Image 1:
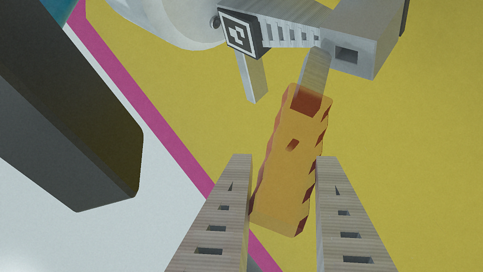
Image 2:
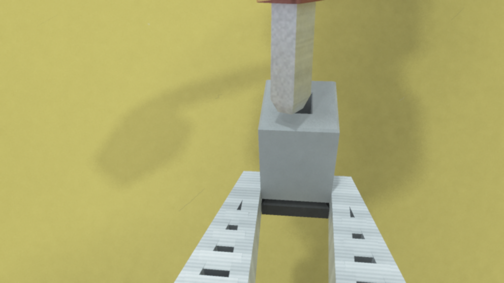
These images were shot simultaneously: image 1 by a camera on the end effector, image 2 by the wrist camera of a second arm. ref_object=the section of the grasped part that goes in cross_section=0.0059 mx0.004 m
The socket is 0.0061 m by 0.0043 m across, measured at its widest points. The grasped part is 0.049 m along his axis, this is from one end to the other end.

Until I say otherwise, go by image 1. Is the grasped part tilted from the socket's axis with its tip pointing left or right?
left
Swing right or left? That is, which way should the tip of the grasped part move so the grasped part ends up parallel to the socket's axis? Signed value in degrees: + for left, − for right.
-16
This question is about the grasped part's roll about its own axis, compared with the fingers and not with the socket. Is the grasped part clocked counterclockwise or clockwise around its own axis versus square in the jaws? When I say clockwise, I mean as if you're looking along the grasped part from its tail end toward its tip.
clockwise
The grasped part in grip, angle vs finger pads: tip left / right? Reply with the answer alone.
right
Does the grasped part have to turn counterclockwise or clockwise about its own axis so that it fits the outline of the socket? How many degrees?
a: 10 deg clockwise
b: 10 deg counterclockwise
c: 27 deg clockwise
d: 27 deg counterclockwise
d
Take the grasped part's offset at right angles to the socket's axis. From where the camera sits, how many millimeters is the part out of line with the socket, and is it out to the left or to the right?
6.0 mm, to the left
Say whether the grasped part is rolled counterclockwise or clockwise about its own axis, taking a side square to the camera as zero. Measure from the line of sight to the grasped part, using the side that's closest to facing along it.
clockwise
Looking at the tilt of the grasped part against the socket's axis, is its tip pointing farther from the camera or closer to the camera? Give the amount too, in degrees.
farther, 8 deg
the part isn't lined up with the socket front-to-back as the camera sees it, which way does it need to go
forward, toward the camera
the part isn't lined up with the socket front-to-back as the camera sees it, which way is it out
back, away from the camera
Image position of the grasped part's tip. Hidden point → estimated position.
[319, 51]
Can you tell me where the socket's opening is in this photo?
[345, 55]
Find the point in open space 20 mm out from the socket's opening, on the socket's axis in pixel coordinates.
[307, 108]
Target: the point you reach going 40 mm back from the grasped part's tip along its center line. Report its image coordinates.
[284, 185]
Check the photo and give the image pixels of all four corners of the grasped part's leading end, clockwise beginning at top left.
[315, 45], [328, 51], [323, 57], [311, 52]
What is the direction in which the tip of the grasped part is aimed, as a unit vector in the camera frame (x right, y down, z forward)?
[0.29, -0.79, 0.54]
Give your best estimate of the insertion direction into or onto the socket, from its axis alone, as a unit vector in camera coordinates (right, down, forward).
[0.56, -0.72, 0.42]
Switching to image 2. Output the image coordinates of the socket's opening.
[299, 102]
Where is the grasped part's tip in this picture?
[290, 110]
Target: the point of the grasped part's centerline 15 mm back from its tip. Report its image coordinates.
[293, 11]
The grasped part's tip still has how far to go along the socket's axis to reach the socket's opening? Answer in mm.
2.7 mm
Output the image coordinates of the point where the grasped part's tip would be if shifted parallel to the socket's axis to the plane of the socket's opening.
[290, 123]
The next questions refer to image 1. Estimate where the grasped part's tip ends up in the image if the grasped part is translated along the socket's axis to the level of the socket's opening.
[324, 45]
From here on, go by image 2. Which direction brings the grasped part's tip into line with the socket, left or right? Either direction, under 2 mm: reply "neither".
neither
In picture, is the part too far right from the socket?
No
